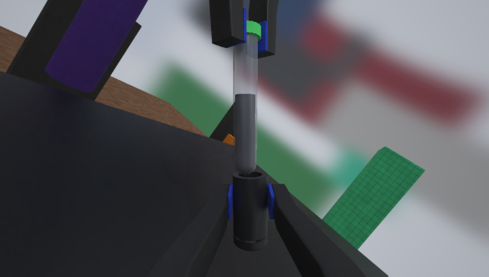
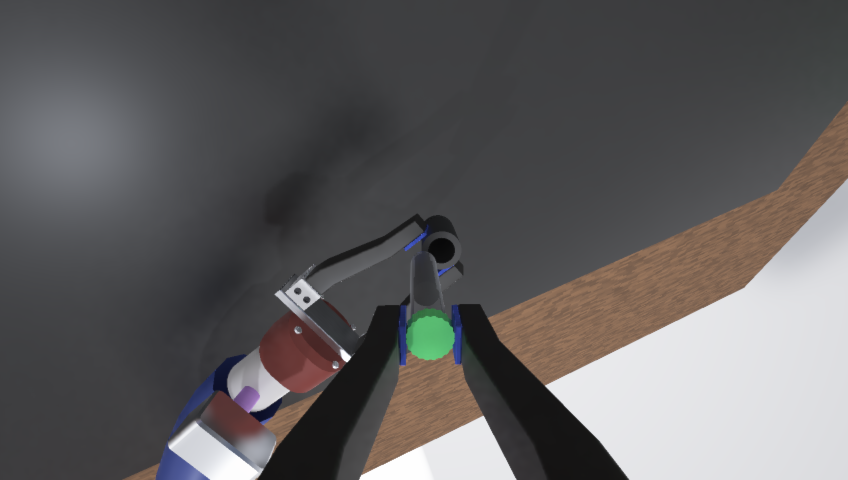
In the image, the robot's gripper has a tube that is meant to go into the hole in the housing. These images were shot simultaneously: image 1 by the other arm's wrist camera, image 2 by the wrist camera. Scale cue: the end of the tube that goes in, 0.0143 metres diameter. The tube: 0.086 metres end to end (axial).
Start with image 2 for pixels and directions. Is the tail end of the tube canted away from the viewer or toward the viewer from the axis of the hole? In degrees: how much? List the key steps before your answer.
Tip at (423, 259)
50 mm back along its center line: (426, 296)
If it were straight, that would be at (424, 295)
The difference has a component of 0.6 px away from the viewer
At about 2.05 px/mm, that's 0.6 / 2.05 = 0.3 mm
Its tail end leans asin(0.3 / 50) = 0° that way
Answer: 0 degrees
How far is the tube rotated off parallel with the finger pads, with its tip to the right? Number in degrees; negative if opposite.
-1
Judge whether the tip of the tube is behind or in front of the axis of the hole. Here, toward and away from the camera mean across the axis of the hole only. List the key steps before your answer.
Image 2: tip at (423, 259), hole at (441, 250)
Image 1: tip at (244, 174), hole at (250, 174)
Let g be the gap along the axis, d the offset away from image 2's camera, and s the offset to the right in image 2
s ≈ -11.4 mm
In image 2 it looks 3.0 mm out along the axis: 0.3 g + 0.95 d + 0.08 s = 3.0
In image 1 it looks 0.1 mm out along the axis: 0.97 g - 0.13 d + 0.21 s = 0.1
Solving: g = 3.0 mm, d = 3.2 mm
Answer: Behind
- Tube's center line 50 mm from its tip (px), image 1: (245, 91)
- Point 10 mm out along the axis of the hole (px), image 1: (250, 159)
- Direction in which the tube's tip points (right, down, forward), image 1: [-0.01, 1.00, 0.08]
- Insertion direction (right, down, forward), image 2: [-0.02, -0.27, 0.96]
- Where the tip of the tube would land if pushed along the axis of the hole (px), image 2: (422, 258)
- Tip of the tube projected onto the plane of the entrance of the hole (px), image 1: (244, 179)
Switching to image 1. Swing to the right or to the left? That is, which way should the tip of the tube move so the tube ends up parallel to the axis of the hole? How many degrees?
Right, 1 degree
